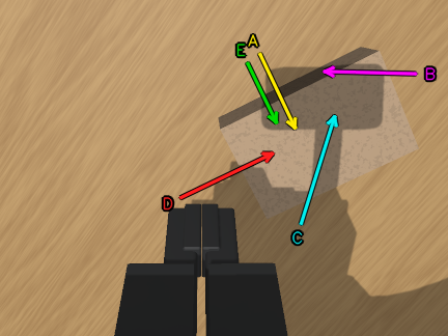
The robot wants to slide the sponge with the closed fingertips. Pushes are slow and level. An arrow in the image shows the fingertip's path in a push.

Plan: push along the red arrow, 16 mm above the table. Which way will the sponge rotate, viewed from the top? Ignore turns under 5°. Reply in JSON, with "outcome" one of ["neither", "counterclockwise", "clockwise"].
{"outcome": "neither"}
